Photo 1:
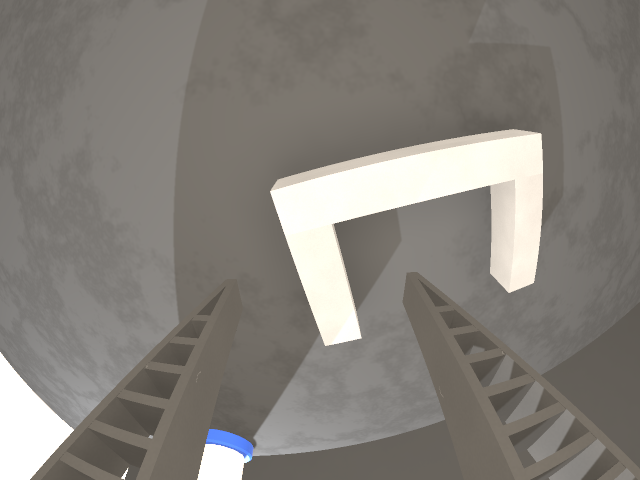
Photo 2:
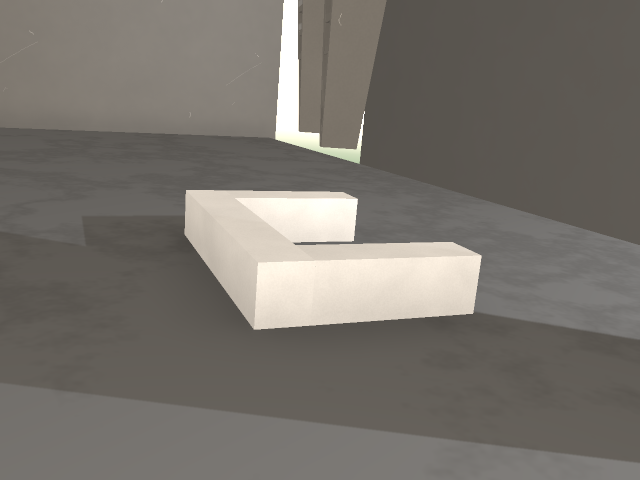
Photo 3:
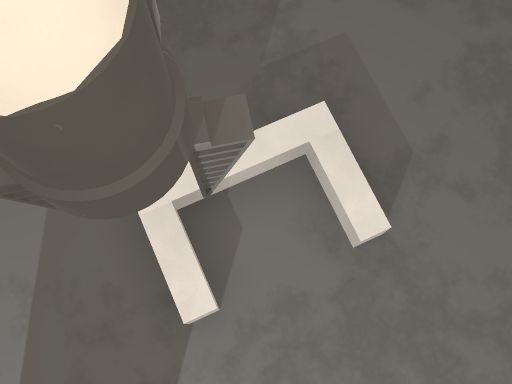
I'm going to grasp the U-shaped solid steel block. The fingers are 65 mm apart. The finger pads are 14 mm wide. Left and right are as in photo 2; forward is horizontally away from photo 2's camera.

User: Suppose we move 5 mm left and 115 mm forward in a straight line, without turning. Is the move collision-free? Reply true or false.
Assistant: true
